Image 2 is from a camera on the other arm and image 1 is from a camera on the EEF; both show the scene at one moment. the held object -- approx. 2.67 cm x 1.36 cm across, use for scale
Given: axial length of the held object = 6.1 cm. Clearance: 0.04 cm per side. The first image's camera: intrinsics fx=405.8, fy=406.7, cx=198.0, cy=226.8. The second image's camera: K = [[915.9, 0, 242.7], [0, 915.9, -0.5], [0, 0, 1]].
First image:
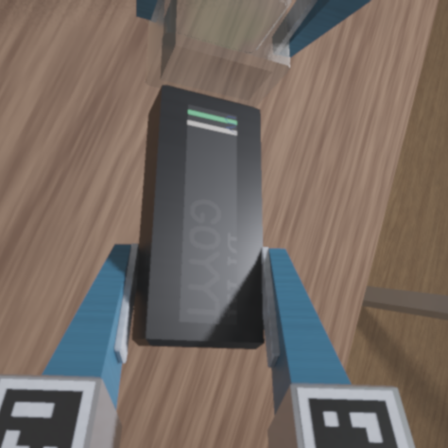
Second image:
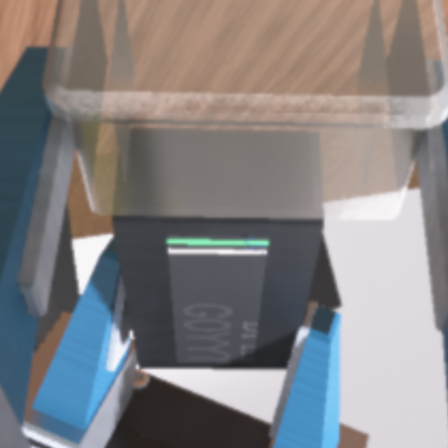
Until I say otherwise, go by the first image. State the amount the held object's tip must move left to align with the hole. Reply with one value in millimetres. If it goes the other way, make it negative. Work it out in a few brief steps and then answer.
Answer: Tip at (203, 107), hole at (215, 75)
Gap along the axis ≈ 10.2 mm
Pushed straight in, it lands at (204, 74)
Its miss has a component of 11.5 px left
Scale that way ≈ 3.65 px/mm
Offset = 11.5 / 3.65 = 3.2 mm
Answer: -3.2

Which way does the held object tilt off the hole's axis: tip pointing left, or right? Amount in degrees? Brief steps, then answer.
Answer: Tip at (203, 107)
50 mm back along its center line: (198, 296)
If it were straight, that would be at (201, 296)
The difference has a component of 3.1 px left
At about 4.32 px/mm, that's 3.1 / 4.32 = 0.7 mm
Its back end leans asin(0.7 / 50) = 1° that way, so its tip points right
Answer: 1 deg right

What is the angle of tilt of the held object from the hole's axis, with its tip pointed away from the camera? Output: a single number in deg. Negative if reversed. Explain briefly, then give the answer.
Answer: If it were straight, the held object would be seen about 57° from end-on
It's seen about 57° from end-on
Its back end leans 57 - 57 = 0°
Answer: 0

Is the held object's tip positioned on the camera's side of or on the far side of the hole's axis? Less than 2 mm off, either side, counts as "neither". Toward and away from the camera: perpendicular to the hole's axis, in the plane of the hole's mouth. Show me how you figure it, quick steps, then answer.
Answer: The first image: tip at (203, 107), hole at (215, 75)
The second image: tip at (219, 169), hole at (245, 132)
Let g be the gap along the axis, d the offset away from the first image's camera, and s the offset to the right in the first image
s ≈ -3.2 mm
In the first image it looks 7.8 mm out along the axis: 0.8 g + 0.6 d + 0.01 s = 7.8
In the second image it looks 4.8 mm out along the axis: 0.51 g - 0.81 d + 0.3 s = 4.8
Solving: g = 10.3 mm, d = -0.6 mm
Answer: neither

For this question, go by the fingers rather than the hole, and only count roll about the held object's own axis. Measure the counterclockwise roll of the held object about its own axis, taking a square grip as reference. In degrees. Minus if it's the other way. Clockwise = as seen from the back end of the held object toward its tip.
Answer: -21
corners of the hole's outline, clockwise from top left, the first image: (175, 45), (272, 71), (248, 100), (160, 79)
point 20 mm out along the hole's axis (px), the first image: (215, 141)
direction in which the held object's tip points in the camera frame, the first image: [0.03, -0.96, 0.29]
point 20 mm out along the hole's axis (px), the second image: (242, 208)
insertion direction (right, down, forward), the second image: [0.02, -0.63, -0.78]
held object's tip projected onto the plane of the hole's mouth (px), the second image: (219, 128)

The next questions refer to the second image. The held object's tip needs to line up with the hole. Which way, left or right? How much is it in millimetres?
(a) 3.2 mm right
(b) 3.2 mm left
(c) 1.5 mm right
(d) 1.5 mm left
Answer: a
